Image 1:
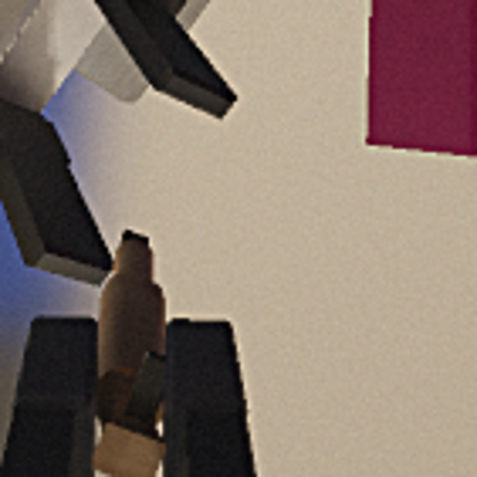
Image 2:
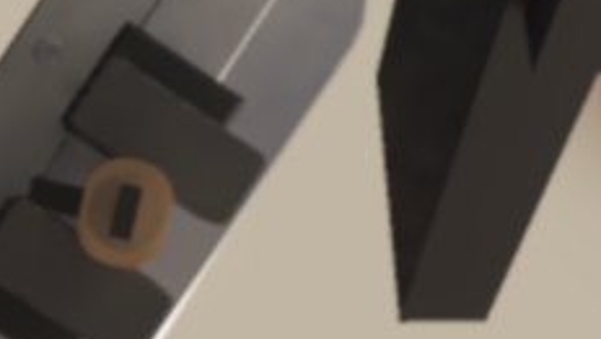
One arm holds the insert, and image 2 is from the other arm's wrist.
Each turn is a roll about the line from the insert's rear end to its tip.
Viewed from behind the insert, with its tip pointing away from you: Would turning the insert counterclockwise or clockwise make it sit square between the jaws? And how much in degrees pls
counterclockwise, 19.8°
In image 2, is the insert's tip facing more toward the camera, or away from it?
toward
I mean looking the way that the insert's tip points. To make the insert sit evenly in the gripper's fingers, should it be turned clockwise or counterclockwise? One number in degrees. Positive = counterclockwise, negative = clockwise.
19.8
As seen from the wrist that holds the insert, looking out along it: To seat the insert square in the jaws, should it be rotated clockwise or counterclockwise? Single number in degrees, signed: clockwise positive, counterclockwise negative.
-19.8
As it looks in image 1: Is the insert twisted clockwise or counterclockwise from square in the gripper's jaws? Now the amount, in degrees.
clockwise, 19.8°
